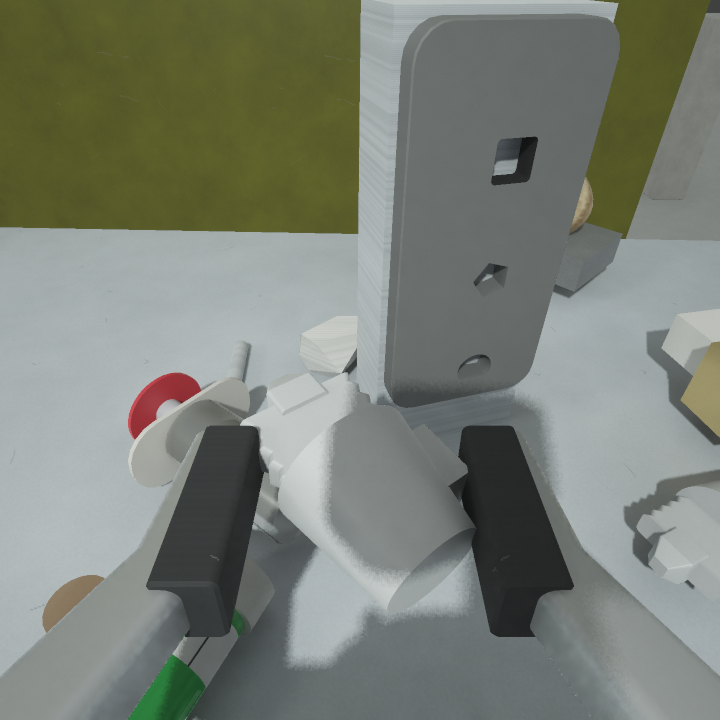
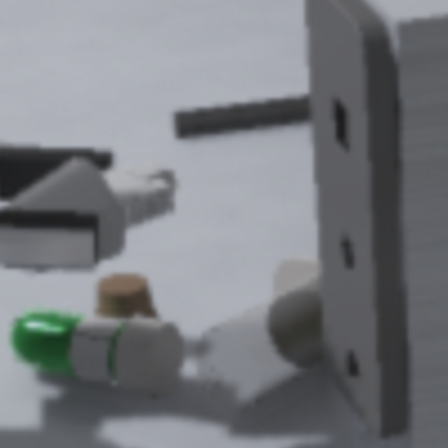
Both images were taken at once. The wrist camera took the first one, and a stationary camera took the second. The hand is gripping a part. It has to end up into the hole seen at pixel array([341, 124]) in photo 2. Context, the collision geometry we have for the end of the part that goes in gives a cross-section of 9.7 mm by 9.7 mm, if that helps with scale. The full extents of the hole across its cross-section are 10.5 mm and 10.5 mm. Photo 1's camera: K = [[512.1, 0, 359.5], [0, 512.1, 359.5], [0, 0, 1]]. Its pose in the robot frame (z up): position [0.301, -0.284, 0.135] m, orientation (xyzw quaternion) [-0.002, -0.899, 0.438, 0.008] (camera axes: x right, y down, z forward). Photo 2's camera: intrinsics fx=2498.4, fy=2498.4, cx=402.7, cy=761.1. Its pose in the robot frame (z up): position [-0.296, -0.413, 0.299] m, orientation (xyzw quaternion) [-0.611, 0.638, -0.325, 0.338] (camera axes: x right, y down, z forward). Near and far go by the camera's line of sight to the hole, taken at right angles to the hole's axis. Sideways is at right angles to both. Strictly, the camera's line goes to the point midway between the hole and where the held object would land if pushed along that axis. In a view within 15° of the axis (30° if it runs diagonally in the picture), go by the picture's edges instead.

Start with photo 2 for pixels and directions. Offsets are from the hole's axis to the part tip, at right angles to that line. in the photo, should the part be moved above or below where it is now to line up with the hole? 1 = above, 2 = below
1
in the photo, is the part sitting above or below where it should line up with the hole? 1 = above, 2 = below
2
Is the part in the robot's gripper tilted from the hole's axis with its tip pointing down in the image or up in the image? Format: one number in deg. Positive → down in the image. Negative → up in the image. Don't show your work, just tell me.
-12
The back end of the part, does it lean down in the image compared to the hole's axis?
yes
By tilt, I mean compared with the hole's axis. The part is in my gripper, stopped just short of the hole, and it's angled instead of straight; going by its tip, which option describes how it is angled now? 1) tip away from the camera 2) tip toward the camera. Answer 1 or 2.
1
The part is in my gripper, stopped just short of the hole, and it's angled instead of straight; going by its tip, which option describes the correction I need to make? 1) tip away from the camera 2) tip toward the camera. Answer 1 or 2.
2
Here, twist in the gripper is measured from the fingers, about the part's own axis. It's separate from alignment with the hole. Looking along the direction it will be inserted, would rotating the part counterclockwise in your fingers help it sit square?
Yes
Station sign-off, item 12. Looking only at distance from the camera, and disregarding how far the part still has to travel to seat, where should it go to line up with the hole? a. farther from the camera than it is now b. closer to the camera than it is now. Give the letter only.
b
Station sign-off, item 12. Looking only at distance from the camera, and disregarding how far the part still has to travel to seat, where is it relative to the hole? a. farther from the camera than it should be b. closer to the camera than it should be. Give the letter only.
a
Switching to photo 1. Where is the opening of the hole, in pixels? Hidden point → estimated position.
(514, 161)
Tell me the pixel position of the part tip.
(278, 385)
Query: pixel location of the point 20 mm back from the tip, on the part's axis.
(335, 452)
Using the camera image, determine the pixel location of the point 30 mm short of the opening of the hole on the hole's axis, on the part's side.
(596, 209)
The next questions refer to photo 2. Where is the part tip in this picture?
(171, 177)
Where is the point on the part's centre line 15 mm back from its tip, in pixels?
(122, 197)
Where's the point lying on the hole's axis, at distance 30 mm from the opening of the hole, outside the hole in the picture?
(215, 142)
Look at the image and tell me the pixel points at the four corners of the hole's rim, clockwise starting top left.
(333, 95), (346, 109), (348, 153), (335, 139)
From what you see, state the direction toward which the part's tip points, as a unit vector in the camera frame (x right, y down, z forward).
[0.79, -0.44, 0.43]
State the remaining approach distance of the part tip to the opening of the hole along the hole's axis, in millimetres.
28 mm
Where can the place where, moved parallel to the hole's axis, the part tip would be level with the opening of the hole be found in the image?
(277, 161)
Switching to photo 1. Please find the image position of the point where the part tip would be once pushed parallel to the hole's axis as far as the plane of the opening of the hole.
(258, 312)
